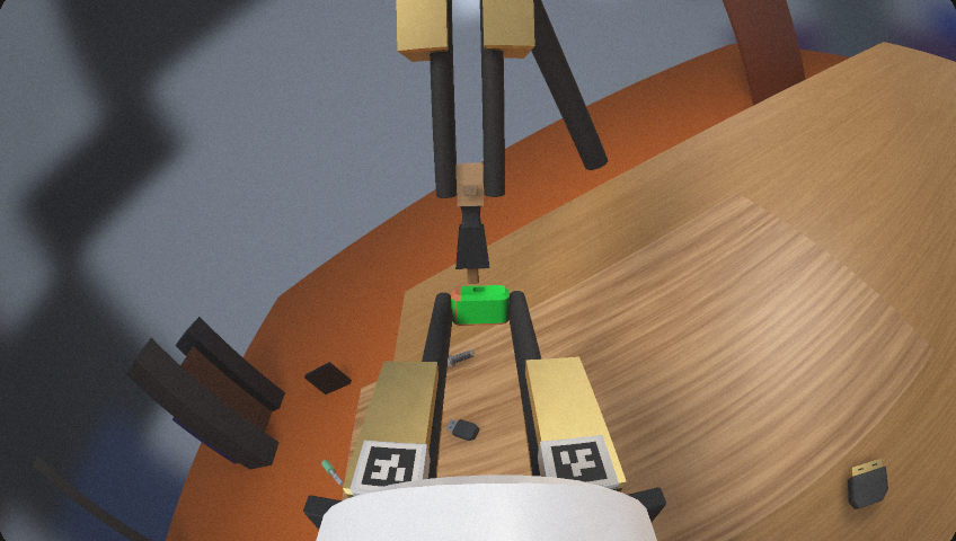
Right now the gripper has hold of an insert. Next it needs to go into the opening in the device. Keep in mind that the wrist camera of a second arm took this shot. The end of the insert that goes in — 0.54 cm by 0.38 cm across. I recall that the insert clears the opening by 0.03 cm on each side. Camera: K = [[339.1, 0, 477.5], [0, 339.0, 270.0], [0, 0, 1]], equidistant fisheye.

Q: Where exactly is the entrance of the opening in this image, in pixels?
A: (479, 289)
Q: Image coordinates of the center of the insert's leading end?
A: (473, 282)
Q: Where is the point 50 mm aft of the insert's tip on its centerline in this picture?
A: (469, 175)
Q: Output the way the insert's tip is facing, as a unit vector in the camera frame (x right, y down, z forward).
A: [0.02, 0.92, 0.38]
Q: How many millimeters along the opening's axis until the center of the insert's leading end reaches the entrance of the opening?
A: 4.0 mm
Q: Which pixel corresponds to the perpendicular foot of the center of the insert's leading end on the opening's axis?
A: (479, 282)
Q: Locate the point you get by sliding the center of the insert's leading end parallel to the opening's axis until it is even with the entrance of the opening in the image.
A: (473, 289)
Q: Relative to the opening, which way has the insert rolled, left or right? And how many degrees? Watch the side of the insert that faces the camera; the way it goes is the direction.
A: Can't tell exactly from this view: somewhere between 6° left and 40° right. A closer look or another angle would help.
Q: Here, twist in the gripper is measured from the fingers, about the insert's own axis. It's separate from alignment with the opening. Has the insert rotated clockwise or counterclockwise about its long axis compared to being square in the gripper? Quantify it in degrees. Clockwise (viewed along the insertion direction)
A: Hard to tell from this view: probably between 14° clockwise and 32° counterclockwise. I'd look again from closer, or from another side.
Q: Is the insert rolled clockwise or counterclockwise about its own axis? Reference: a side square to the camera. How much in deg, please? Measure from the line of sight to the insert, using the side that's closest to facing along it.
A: Hard to tell from this view: somewhere between 9° clockwise and 38° counterclockwise. A closer look or another angle would help.
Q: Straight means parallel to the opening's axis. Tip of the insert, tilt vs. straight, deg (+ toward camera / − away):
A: 4°
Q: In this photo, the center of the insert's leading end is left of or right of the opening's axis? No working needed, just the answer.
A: Left
